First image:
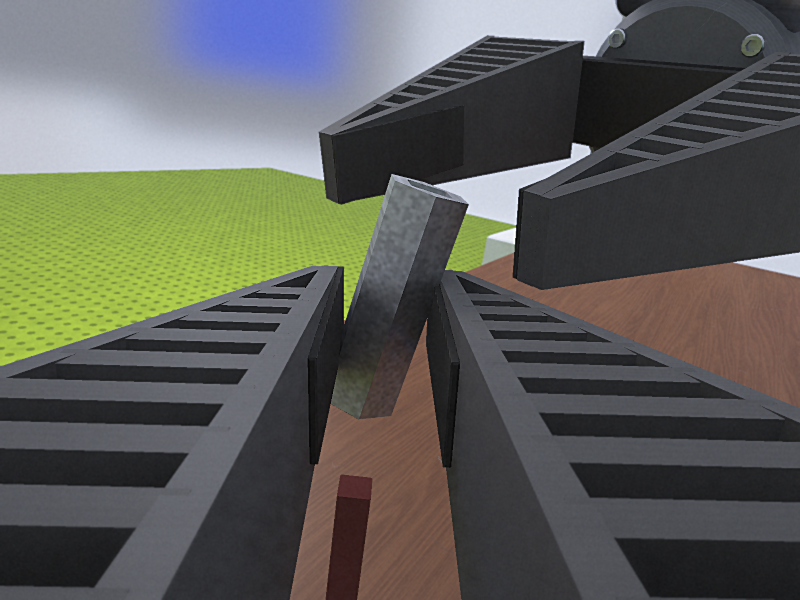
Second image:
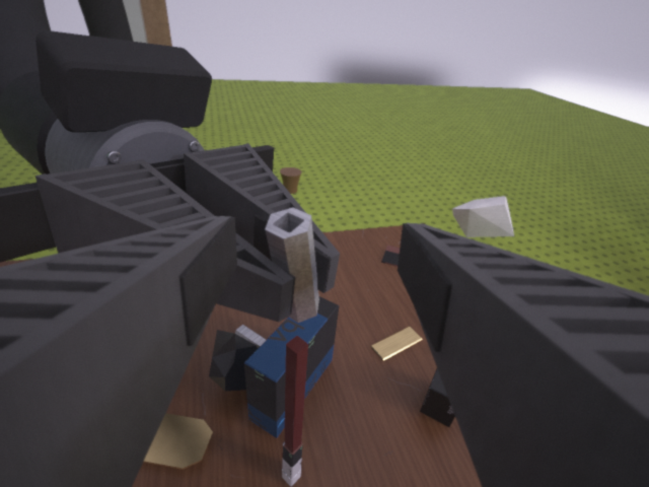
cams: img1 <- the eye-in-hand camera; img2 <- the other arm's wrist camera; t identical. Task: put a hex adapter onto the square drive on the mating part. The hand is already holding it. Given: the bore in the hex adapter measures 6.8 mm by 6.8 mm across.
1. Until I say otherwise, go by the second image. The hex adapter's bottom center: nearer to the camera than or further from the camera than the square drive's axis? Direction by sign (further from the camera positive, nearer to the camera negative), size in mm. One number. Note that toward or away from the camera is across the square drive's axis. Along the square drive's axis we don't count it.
1.1

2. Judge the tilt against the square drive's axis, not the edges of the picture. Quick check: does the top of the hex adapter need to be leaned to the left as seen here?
No.

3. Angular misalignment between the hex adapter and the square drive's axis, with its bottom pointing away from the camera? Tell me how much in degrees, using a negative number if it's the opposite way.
8

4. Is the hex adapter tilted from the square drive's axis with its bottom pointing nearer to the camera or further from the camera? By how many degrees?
8° further

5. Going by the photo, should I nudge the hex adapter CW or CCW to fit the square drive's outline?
Nudge it 5° CW.

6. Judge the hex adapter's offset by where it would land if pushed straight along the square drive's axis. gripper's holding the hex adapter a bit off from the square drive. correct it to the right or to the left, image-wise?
to the left

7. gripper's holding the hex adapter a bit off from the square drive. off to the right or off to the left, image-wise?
to the right
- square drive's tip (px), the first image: (355, 486)
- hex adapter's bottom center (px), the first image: (357, 399)
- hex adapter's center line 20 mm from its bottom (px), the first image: (392, 298)
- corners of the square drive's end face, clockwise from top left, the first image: (340, 474), (372, 477), (370, 499), (336, 496)
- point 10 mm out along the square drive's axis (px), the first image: (360, 442)
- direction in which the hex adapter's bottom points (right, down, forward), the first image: [-0.31, 0.90, 0.31]
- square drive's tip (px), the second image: (297, 344)
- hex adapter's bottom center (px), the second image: (301, 307)
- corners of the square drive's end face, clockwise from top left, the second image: (285, 344), (297, 335), (308, 344), (297, 354)
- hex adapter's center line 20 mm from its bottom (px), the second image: (295, 268)
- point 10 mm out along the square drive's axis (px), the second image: (297, 326)
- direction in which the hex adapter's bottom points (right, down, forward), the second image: [0.04, 0.73, 0.68]
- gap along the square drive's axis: 18.9 mm
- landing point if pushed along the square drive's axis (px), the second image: (299, 342)
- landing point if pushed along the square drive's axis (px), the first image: (347, 486)

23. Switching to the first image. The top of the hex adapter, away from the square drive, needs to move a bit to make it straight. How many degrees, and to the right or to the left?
11° to the left

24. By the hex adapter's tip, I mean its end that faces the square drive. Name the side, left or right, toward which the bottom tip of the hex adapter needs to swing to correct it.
right

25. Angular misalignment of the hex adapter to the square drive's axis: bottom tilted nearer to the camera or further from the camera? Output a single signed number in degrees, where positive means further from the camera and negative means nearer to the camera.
0

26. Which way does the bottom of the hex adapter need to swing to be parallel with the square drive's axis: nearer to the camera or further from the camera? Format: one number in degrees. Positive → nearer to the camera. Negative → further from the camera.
0
